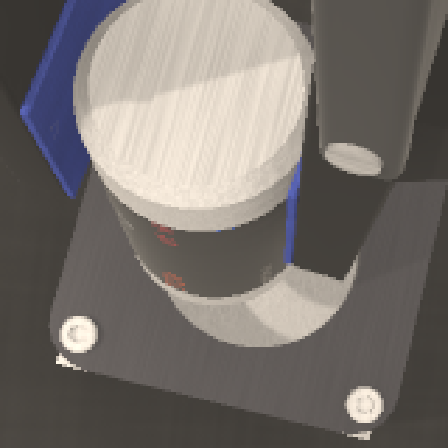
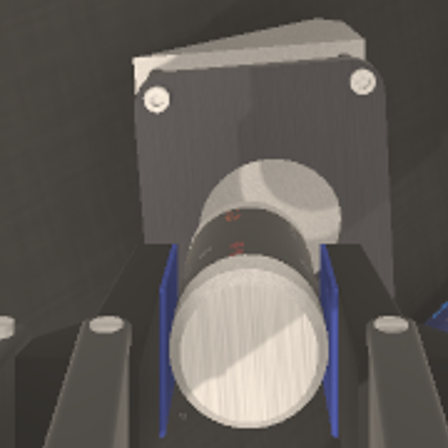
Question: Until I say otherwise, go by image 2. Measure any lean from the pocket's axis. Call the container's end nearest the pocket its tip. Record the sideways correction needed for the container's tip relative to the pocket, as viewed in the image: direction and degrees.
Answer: Left, 4°

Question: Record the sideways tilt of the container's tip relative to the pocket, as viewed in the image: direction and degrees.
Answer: Right, 4°

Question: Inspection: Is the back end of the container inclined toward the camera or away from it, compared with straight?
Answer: The back end is inclined 8° toward the camera.

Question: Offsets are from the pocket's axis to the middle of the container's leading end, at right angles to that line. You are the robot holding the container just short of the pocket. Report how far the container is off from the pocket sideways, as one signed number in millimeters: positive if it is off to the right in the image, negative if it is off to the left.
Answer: -6.9 mm

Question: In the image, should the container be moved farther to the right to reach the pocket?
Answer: Yes
